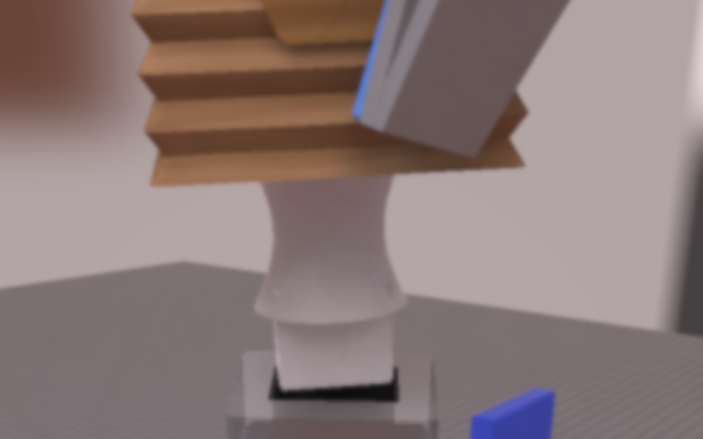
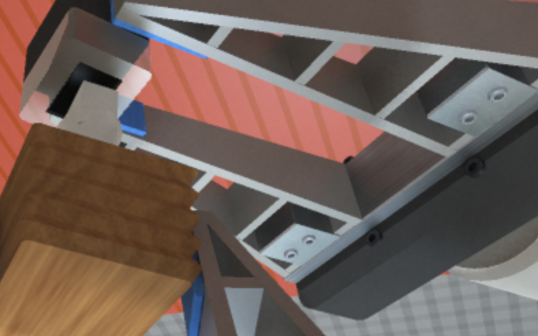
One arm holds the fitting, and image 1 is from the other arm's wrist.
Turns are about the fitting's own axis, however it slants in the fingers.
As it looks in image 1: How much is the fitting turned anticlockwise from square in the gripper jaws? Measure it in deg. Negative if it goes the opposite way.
-19.6
